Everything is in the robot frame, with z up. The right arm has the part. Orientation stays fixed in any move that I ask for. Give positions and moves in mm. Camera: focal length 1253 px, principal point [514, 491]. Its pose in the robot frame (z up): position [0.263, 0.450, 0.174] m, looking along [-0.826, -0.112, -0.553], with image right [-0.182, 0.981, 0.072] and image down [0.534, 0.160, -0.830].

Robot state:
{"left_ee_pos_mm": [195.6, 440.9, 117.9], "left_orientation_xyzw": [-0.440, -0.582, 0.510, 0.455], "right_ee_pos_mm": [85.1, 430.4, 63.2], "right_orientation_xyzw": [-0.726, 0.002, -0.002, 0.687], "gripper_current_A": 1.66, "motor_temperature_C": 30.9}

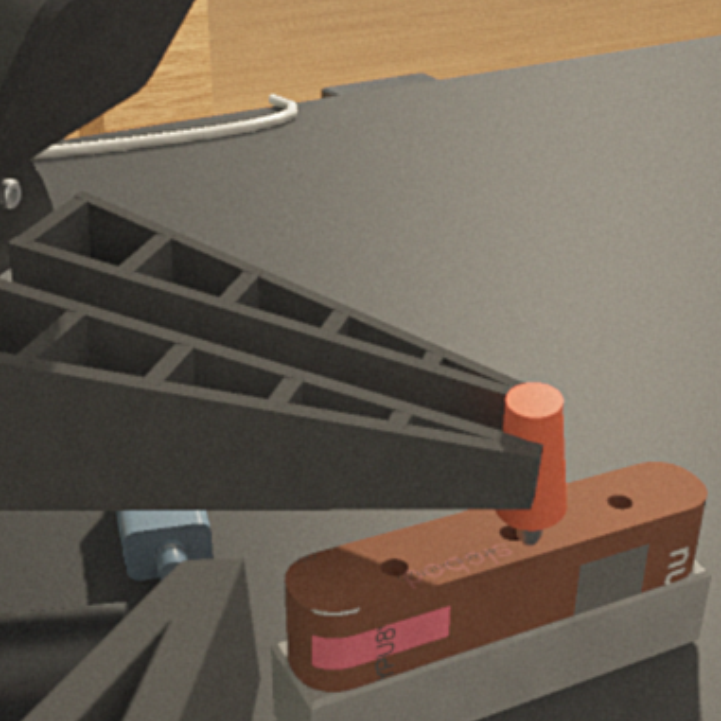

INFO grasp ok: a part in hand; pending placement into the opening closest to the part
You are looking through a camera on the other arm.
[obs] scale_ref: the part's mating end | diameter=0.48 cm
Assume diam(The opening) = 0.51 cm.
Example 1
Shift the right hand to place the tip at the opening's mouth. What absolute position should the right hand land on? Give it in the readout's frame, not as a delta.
[79.7, 426.6, 60.4]
